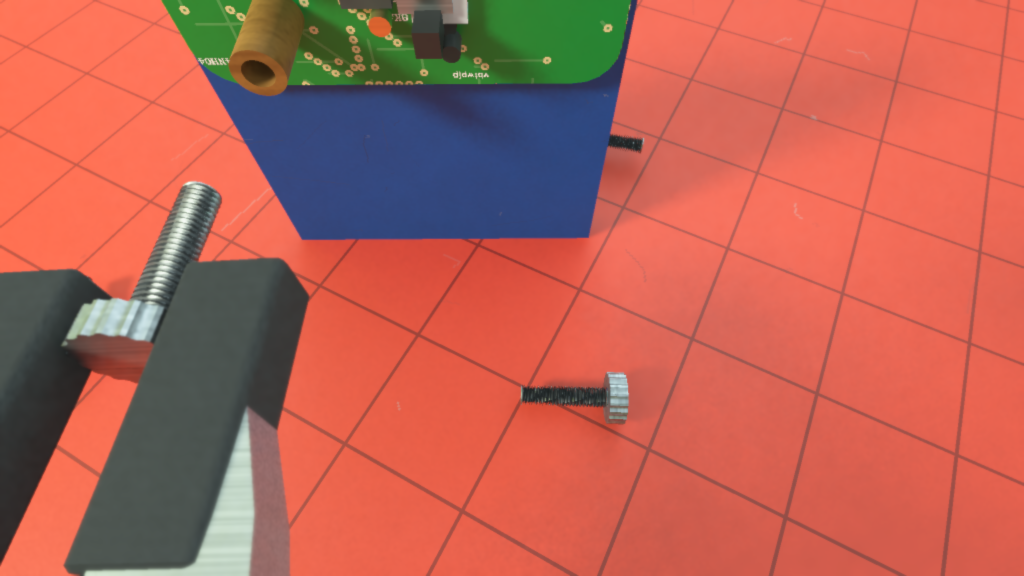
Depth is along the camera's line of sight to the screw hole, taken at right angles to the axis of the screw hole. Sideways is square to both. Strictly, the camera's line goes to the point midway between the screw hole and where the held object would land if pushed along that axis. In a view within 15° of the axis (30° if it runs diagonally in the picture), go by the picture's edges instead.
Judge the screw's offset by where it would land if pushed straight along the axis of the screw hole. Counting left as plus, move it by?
-1.7 mm
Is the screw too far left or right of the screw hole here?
left
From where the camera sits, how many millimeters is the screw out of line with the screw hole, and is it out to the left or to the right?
1.7 mm, to the left
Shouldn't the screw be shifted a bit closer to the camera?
No
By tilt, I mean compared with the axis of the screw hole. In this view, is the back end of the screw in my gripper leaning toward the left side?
Yes
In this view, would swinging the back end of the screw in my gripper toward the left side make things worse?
Yes
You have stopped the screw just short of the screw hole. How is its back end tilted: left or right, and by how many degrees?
Left, 2°
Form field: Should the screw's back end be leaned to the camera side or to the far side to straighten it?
The back end should be leaned 4° to the far side.
